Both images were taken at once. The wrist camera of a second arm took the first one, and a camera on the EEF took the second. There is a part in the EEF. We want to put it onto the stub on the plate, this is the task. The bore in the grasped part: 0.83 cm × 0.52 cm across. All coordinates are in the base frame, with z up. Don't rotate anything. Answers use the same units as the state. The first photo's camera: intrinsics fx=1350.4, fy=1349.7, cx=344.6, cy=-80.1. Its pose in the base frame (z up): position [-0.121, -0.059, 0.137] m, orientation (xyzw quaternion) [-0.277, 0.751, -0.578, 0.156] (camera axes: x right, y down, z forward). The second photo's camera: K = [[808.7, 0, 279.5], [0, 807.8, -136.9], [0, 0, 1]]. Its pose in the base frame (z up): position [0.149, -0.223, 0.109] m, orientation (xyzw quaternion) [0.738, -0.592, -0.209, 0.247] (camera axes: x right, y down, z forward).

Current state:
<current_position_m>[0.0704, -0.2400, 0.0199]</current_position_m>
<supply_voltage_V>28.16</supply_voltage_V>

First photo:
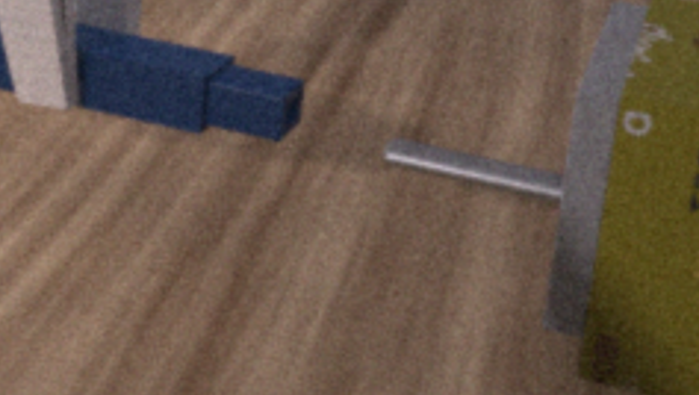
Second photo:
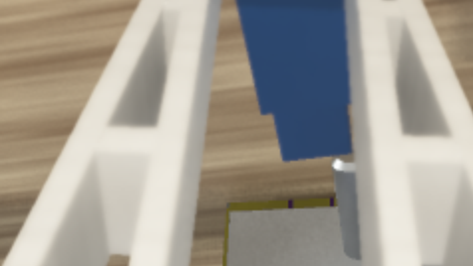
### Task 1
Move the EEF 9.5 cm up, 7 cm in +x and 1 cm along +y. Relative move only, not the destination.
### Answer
[0.0700, 0.0100, 0.0950]
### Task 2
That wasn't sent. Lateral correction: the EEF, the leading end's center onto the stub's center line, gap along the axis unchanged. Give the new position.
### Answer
[0.0722, -0.2452, 0.0131]
